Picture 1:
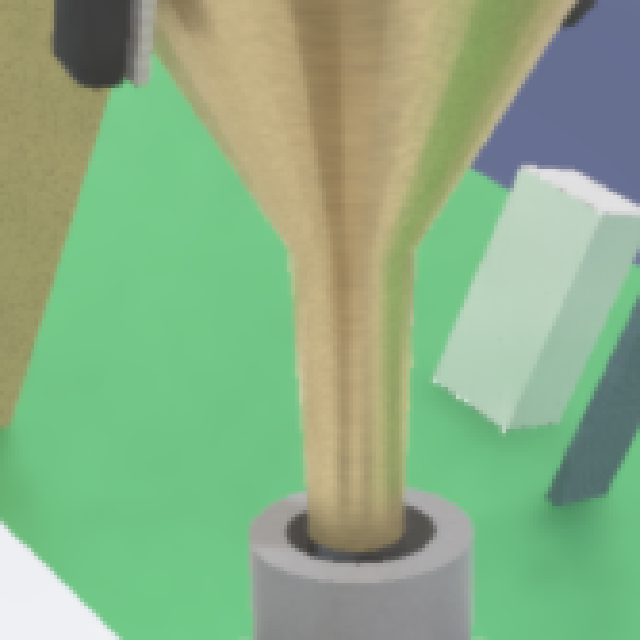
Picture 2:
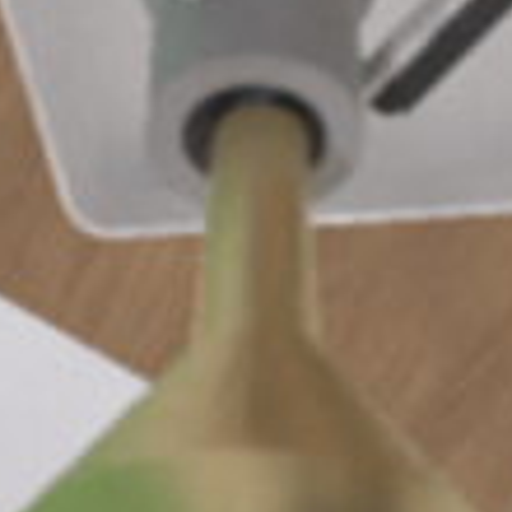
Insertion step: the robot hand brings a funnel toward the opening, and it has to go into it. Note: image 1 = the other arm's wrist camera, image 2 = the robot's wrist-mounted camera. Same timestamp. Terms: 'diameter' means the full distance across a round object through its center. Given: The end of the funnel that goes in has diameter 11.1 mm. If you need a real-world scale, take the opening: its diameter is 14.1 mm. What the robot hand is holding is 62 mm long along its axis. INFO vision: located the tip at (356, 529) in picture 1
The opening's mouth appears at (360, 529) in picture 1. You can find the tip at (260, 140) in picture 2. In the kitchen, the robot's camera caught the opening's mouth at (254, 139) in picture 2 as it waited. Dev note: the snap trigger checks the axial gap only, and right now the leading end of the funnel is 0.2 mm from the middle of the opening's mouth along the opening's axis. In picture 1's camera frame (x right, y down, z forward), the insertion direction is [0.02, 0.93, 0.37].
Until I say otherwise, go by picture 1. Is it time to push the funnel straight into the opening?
Yes. It's lined up and straight, so guide it straight in.
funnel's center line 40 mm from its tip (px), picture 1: (350, 98)
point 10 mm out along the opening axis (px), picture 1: (358, 430)
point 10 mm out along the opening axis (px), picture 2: (253, 214)
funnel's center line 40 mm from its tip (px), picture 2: (253, 484)
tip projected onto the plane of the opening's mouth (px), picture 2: (260, 138)
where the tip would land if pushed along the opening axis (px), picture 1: (356, 531)
